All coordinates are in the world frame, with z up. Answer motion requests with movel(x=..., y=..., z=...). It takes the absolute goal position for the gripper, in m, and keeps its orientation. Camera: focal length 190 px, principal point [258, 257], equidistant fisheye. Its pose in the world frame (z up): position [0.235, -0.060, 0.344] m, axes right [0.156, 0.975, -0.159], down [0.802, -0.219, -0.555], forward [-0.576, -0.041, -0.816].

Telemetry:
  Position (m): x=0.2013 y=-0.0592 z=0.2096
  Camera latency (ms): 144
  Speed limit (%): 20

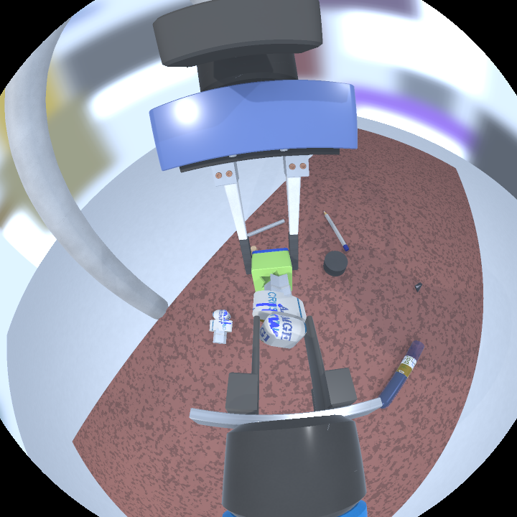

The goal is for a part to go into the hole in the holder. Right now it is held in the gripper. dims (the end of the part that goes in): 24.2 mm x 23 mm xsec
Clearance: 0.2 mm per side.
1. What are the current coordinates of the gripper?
x=0.2013 y=-0.0592 z=0.2096
